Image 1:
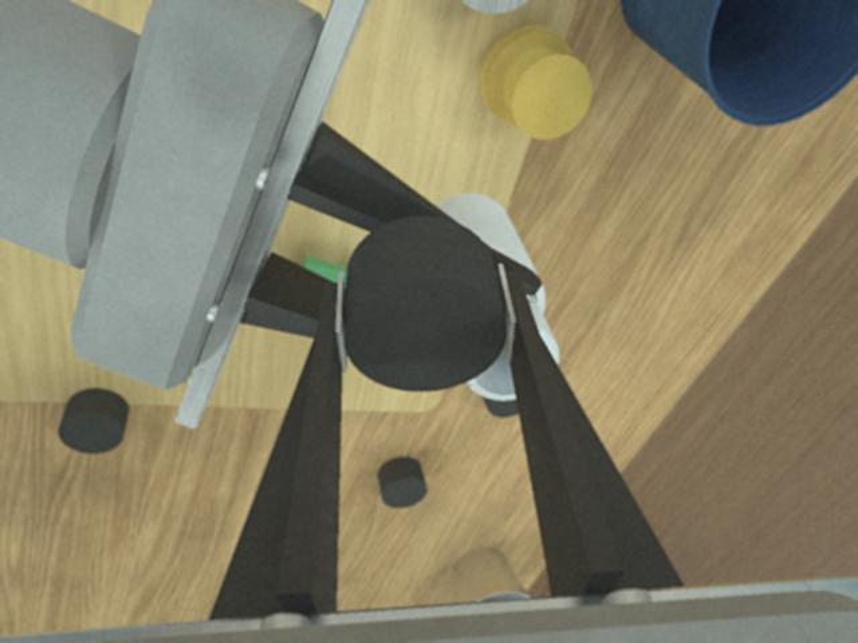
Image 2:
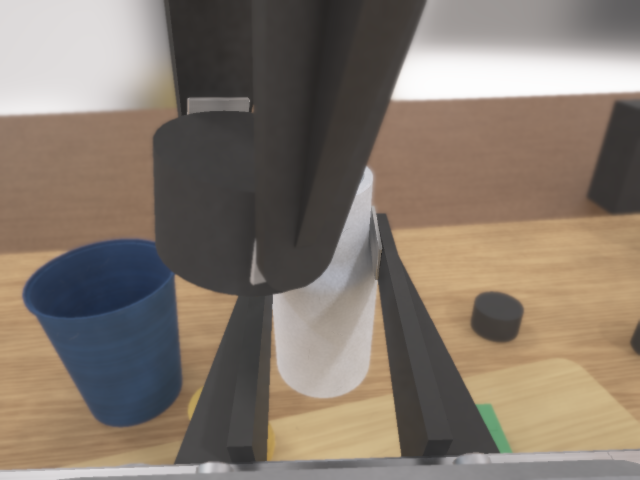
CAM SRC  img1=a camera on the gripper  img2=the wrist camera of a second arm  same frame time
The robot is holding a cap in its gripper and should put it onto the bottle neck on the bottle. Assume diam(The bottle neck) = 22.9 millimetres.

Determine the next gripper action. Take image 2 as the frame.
Tilt the cap's back end 10° left, pivoting on its leading end. Move the cap 0.0165 m right and 0.0315 m away from the camera. Then guide it straight on.
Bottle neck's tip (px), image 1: (511,364)
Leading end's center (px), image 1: (420,276)
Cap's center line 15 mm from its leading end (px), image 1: (424,329)
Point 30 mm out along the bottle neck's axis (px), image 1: (546,460)
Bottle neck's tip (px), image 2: (324,173)
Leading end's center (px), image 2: (244,241)
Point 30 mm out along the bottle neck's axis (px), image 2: (325,38)
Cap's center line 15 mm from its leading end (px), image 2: (252,162)
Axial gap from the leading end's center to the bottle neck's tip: 0.0043 m
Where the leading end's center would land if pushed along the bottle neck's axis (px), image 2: (246,260)
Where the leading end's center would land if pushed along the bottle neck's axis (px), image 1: (418,265)
